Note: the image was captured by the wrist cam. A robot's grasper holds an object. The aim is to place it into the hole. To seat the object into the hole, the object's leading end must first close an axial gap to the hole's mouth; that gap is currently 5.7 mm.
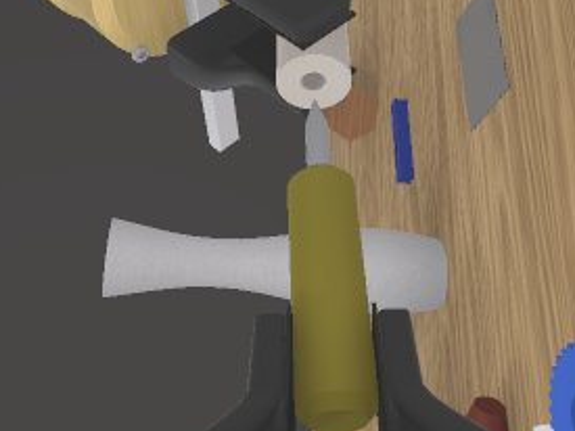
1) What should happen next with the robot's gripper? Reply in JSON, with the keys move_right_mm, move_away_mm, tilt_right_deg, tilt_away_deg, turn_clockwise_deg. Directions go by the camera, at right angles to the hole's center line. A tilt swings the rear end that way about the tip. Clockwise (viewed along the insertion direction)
{"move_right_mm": -0.1, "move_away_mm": 0.0, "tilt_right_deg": -2, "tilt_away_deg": -2, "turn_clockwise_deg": 0}

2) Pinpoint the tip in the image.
[314, 100]

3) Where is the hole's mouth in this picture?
[313, 82]

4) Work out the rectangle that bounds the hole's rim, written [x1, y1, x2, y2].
[301, 73, 325, 91]

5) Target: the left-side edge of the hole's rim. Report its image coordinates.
[301, 82]

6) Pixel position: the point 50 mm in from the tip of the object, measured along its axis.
[330, 313]

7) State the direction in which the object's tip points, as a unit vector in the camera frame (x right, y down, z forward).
[-0.06, -0.65, 0.76]

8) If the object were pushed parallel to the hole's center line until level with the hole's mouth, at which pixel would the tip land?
[314, 82]
